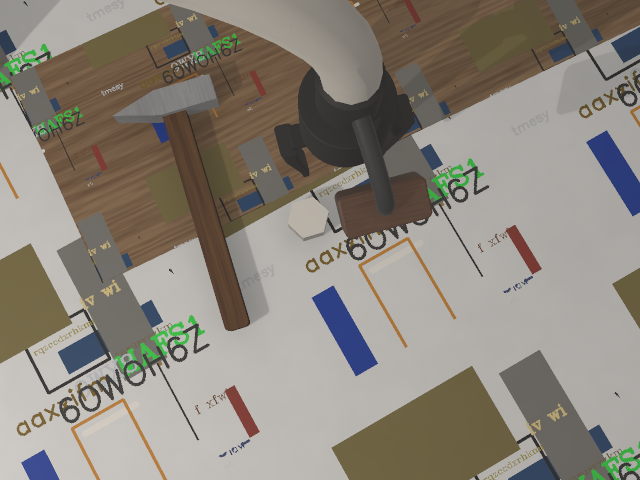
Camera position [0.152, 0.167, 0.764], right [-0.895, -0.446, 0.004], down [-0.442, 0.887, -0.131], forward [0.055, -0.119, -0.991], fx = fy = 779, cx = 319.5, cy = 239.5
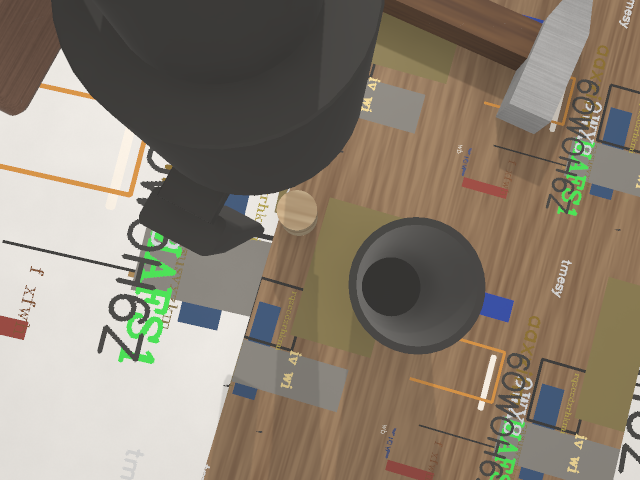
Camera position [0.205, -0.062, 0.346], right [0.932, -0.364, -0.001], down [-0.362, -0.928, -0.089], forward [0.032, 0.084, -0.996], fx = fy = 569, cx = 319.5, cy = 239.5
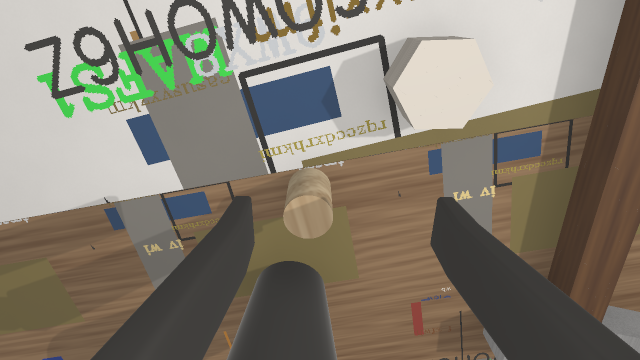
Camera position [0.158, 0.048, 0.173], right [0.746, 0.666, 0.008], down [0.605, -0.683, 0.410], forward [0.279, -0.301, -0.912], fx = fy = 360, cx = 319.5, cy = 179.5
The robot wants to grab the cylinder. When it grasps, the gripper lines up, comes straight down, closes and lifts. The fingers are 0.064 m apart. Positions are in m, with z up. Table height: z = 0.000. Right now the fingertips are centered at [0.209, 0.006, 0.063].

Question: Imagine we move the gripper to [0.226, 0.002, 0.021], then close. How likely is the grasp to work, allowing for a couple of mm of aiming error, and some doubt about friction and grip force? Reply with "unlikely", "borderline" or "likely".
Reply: unlikely

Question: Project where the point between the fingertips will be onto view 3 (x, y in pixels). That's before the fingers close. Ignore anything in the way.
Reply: [359, 200]
